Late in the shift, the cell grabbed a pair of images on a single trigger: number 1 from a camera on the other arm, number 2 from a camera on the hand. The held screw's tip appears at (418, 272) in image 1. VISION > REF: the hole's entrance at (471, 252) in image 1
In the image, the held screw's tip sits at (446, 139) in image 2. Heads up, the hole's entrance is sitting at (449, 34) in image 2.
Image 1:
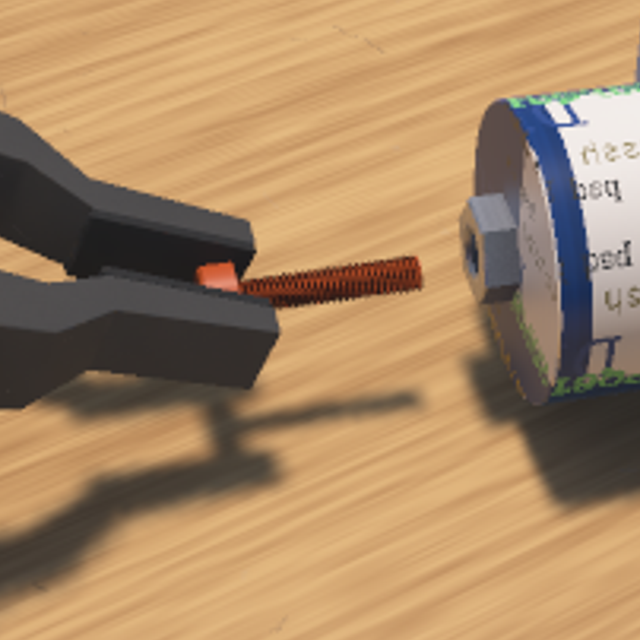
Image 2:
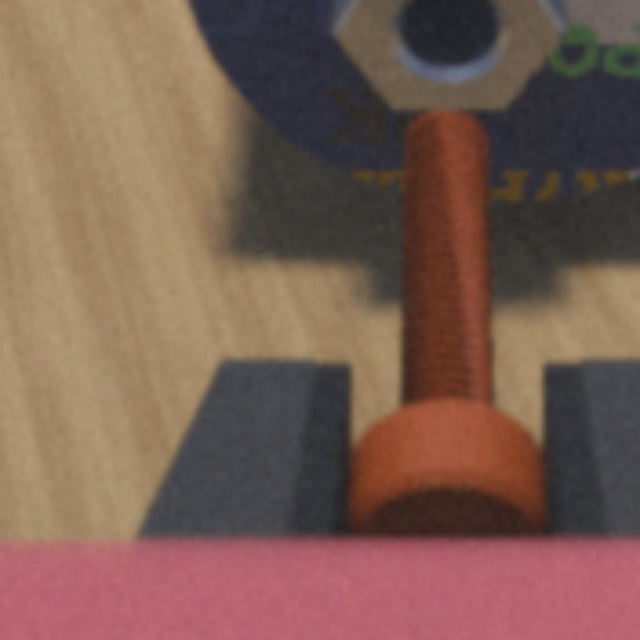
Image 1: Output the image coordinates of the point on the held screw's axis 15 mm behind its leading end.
(325, 285)
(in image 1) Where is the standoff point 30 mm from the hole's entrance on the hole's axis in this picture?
(285, 277)
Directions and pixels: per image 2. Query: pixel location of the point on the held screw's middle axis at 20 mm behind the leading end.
(446, 349)
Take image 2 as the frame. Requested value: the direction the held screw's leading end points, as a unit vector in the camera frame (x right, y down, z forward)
[0.00, -0.58, 0.81]
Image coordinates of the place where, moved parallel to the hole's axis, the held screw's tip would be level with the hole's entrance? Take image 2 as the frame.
(446, 65)
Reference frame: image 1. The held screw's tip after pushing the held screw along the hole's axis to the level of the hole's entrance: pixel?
(470, 265)
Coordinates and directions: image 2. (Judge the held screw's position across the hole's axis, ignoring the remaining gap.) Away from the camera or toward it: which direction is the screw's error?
Away from the camera.
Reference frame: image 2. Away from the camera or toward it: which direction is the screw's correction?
Toward the camera.
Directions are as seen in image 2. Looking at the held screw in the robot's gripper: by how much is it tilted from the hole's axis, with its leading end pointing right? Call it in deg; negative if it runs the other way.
0
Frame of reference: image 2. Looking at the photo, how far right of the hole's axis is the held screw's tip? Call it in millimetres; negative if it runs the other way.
0
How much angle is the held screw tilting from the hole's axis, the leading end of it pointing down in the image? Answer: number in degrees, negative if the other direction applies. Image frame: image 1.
0
